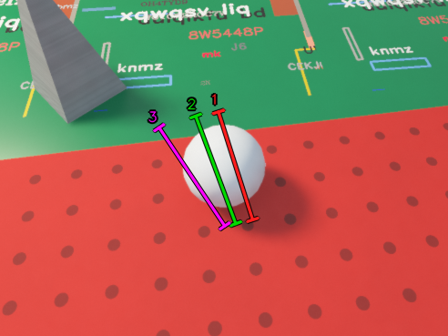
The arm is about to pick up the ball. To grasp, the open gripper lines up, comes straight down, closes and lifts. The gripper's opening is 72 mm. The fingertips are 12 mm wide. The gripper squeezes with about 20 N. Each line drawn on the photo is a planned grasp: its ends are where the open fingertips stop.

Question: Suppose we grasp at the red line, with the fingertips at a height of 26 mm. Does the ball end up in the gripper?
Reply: Yes.
